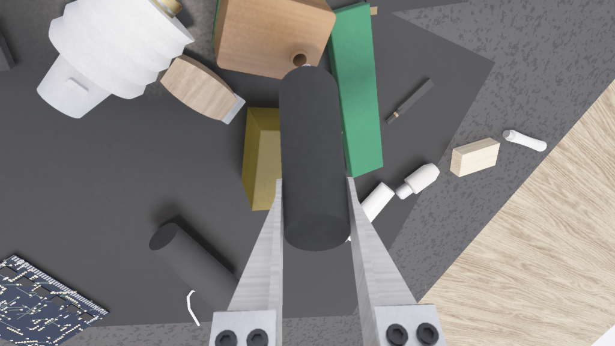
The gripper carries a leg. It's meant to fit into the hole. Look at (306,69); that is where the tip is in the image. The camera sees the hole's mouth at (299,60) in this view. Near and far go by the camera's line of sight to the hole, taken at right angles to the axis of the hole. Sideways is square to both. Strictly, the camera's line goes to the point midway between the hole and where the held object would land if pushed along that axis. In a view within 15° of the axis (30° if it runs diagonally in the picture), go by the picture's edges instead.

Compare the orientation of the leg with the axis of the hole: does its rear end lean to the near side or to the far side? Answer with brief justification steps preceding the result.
Tip at (306,69)
50 mm back along its center line: (310,123)
If it were straight, that would be at (331,122)
The difference has a component of 6.5 px to the near side
At about 1.51 px/mm, that's 6.5 / 1.51 = 4.3 mm
Its rear end leans asin(4.3 / 50) = 5° that way, so its tip points to the far side
=> Near side
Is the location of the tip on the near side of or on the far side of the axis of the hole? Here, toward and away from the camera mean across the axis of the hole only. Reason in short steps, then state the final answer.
Tip at (306,69), hole at (299,60)
Gap along the axis ≈ 7.0 mm
Pushed straight in, it lands at (303,63)
Its miss has a component of 4.7 px to the far side
Scale that way ≈ 1.47 px/mm
Offset = 4.7 / 1.47 = 3.2 mm
=> Far side
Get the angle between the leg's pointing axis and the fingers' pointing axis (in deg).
0°
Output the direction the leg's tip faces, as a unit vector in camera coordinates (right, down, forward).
[-0.04, -0.73, 0.68]
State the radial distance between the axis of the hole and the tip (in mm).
3.5 mm
